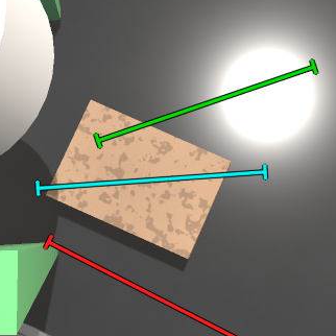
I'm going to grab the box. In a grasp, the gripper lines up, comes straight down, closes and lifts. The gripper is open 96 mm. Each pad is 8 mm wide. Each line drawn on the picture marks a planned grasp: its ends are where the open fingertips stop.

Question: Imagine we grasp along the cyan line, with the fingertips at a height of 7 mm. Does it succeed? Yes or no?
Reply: Yes
